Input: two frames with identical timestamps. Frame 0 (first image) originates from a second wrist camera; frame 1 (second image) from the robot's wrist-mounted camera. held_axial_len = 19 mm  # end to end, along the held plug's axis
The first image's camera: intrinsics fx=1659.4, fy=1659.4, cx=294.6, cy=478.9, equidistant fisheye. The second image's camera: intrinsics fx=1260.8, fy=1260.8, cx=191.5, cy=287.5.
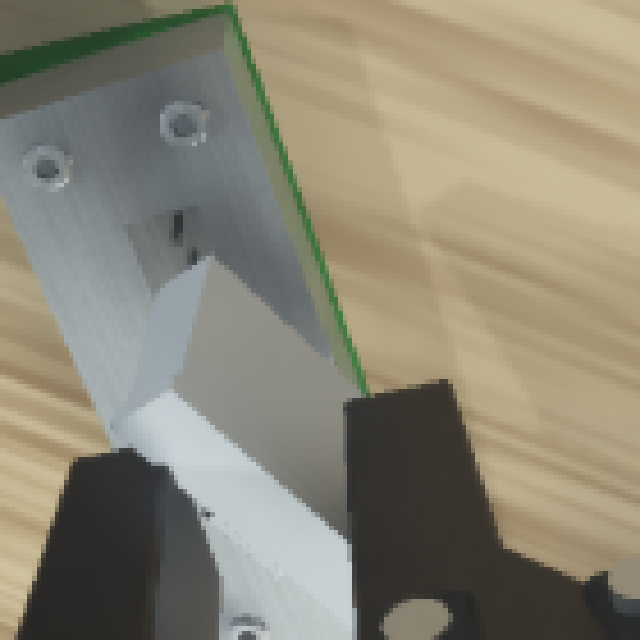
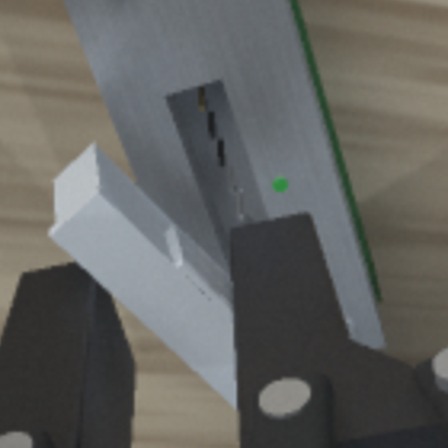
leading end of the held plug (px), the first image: (305,379)
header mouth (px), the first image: (217,359)
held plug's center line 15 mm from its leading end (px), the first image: (286,493)
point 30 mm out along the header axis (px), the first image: (201,540)
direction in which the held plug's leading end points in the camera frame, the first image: [0.12, -0.71, 0.70]
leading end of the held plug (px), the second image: (164,248)
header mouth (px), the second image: (231,197)
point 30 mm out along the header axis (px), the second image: (240,342)
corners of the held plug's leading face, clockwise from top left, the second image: (53,179), (93,142), (267,313), (229,346)
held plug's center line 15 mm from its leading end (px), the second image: (176,299)
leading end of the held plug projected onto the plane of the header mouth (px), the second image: (165,214)
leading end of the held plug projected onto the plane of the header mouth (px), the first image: (305,337)
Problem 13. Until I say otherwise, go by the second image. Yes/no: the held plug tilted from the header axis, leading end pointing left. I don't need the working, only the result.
yes
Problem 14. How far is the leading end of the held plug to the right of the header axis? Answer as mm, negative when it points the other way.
-9
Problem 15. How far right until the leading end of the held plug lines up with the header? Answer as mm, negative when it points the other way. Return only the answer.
9
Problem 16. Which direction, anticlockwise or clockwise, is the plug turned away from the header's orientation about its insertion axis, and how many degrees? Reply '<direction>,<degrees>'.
anticlockwise,24
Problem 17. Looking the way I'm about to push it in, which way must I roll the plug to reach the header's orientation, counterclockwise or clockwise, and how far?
Clockwise, 24°.
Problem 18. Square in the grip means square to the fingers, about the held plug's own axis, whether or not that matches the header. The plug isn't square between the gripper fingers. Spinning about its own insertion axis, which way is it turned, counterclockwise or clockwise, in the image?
counterclockwise
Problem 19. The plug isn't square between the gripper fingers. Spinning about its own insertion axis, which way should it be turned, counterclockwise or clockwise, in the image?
clockwise
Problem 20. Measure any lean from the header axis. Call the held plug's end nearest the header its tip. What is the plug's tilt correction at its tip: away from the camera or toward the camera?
The tip needs 11° toward the camera.
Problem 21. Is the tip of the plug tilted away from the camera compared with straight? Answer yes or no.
yes
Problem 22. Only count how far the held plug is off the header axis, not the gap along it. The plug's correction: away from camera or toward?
Toward the camera.
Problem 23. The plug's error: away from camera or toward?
Away from the camera.
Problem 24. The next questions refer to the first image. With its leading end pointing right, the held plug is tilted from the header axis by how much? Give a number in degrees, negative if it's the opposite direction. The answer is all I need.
6
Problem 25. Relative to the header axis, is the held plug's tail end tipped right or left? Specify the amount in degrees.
left, 6°
